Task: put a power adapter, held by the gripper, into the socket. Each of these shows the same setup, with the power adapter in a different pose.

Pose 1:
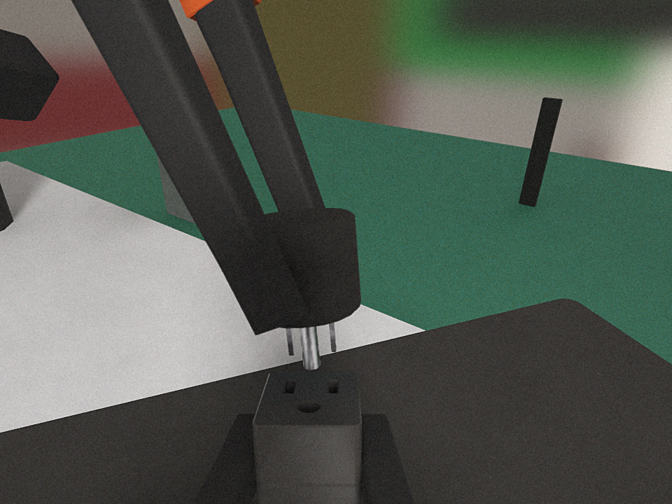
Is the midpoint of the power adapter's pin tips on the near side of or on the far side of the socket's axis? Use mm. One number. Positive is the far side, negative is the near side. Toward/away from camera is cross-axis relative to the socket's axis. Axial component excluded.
+6
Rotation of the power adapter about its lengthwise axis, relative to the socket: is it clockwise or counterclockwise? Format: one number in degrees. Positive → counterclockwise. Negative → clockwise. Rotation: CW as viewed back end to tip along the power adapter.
+1.9
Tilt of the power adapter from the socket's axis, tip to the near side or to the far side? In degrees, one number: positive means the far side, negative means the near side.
+2.0

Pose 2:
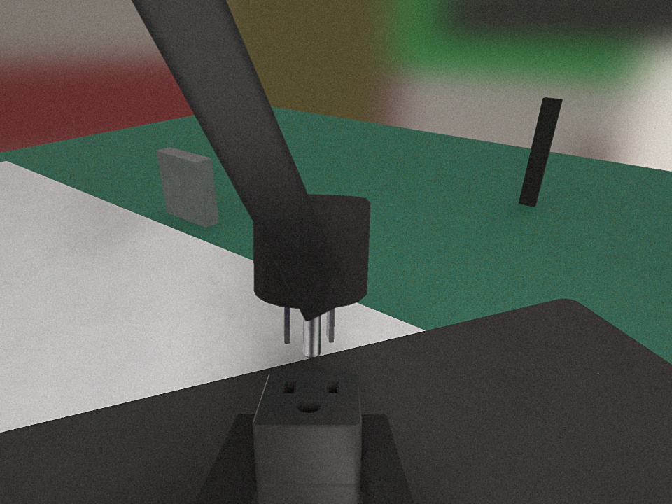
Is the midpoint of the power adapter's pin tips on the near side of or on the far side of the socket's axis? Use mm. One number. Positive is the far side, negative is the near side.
+2
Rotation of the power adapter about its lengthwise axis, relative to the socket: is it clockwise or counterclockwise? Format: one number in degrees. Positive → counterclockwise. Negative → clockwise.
+8.5
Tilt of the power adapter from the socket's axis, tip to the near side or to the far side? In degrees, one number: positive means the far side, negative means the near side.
-1.1

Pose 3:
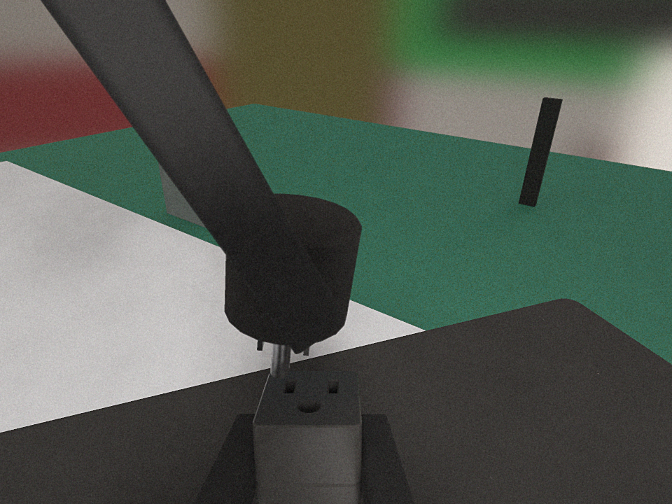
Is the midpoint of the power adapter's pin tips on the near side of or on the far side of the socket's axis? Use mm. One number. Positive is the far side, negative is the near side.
-2
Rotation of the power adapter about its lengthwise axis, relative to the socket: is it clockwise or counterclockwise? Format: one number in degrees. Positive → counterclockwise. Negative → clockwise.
+1.2
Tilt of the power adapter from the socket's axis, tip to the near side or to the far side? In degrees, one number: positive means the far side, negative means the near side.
+14.8

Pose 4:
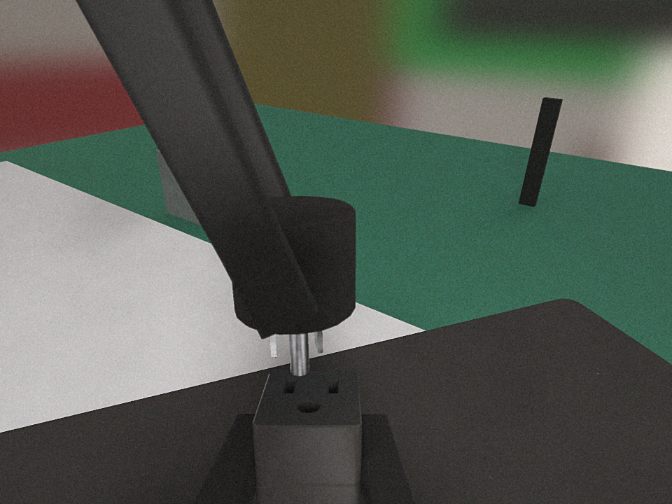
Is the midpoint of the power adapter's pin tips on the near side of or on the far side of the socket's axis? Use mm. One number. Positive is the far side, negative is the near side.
-3
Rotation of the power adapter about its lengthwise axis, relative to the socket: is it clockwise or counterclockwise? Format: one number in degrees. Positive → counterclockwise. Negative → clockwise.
+10.5
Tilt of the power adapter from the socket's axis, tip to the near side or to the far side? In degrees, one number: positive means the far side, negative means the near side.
+6.9

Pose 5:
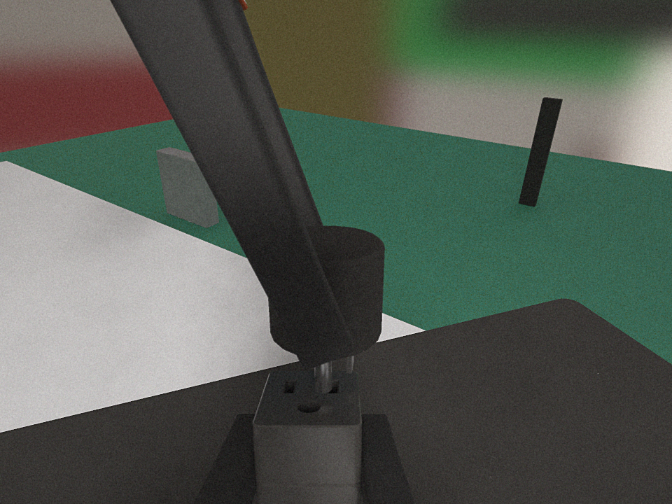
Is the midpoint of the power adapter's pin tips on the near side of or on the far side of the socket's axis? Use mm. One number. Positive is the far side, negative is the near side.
+5
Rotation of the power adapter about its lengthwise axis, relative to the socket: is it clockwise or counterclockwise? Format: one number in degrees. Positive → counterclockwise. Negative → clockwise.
-7.6
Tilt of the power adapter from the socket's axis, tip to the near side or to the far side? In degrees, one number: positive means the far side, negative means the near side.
+8.9
